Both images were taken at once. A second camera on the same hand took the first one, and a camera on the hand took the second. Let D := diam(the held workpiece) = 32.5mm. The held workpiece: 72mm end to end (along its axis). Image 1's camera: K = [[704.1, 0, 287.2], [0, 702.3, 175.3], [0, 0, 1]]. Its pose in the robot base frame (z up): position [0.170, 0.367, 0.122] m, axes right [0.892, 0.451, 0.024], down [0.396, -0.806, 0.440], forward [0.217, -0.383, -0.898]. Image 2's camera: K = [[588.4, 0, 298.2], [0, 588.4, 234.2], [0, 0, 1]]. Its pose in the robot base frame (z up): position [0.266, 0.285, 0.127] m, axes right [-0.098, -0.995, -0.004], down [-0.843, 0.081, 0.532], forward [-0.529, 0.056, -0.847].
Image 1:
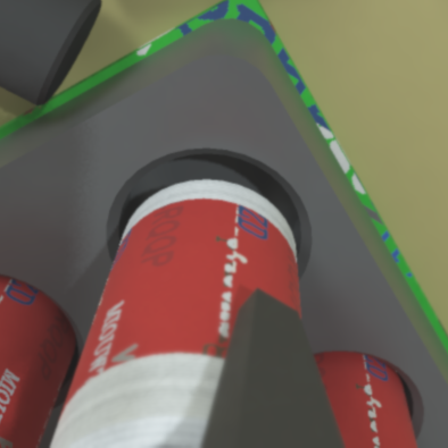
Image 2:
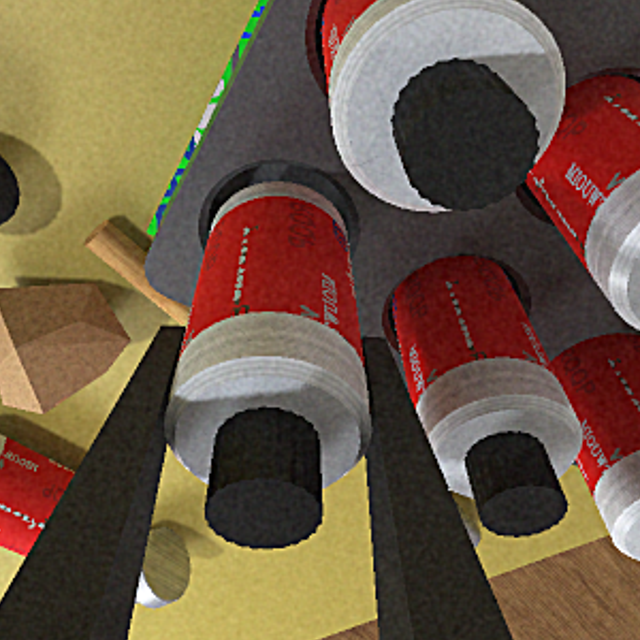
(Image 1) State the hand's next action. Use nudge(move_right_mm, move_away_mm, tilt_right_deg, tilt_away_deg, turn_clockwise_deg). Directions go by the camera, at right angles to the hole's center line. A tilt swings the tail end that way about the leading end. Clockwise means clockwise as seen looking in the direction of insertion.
nudge(-0.3, -0.2, 0, 0, 0)
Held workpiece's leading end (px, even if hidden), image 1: (210, 251)
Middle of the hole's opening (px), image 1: (209, 241)
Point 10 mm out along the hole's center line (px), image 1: (205, 270)
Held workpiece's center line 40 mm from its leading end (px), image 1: (190, 407)
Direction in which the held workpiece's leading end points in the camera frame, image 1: [-0.03, -0.45, 0.89]
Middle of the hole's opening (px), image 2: (279, 232)
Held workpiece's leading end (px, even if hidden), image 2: (279, 238)
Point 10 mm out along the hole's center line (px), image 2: (277, 255)
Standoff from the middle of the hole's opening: 3.1 mm
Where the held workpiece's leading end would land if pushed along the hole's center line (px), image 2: (279, 231)
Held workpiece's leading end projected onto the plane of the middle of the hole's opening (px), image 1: (211, 242)
